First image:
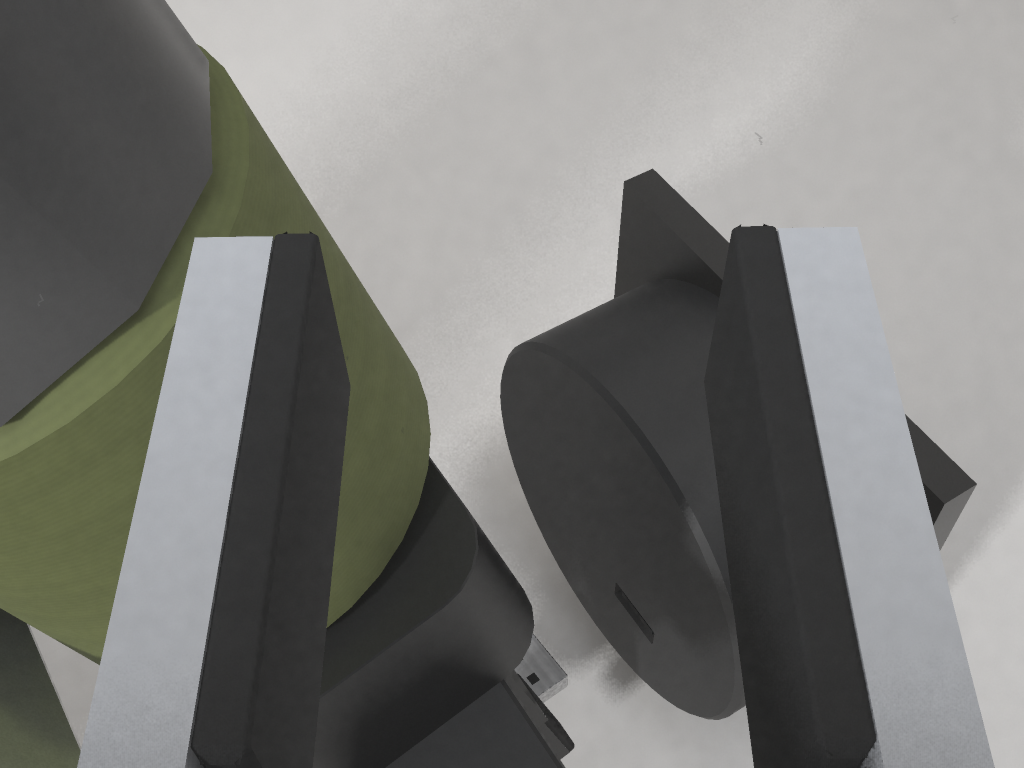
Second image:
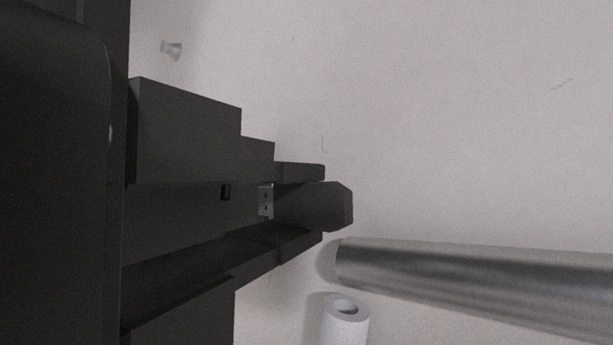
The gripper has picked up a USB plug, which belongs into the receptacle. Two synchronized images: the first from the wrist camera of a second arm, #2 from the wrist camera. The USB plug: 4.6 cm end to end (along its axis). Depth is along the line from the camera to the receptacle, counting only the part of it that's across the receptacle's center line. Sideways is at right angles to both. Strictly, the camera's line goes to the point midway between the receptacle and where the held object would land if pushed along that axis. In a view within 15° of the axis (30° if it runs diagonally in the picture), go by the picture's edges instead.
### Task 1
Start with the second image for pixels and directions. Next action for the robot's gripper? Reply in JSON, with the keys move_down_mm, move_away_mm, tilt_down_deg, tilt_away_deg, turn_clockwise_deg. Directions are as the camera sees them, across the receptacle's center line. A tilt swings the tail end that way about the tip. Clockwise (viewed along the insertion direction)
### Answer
{"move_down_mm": -2.8, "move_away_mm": -9.2, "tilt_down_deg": 4, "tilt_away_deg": 2, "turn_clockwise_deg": 3}

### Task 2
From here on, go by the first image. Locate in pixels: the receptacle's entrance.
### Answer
[634, 613]

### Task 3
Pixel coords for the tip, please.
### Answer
[549, 657]

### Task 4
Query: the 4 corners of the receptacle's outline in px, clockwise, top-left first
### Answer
[615, 581], [654, 633], [652, 644], [614, 594]

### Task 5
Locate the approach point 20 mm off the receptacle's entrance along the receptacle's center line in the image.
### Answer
[544, 666]

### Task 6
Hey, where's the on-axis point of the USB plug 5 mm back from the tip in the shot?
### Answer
[528, 672]

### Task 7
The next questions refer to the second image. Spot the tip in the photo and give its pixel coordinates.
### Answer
[262, 200]

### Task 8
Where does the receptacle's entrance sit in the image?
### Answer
[226, 187]

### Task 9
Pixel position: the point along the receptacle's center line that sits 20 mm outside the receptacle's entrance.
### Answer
[251, 191]

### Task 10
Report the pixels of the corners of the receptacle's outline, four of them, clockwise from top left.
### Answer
[222, 173], [232, 174], [229, 201], [219, 201]

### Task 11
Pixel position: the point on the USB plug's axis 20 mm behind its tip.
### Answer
[292, 203]

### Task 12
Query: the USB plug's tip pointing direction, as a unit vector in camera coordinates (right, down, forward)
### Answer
[-0.72, 0.04, 0.69]

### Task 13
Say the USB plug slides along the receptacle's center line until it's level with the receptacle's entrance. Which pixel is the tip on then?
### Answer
[241, 196]

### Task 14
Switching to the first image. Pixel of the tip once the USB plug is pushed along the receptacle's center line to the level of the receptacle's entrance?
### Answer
[618, 617]
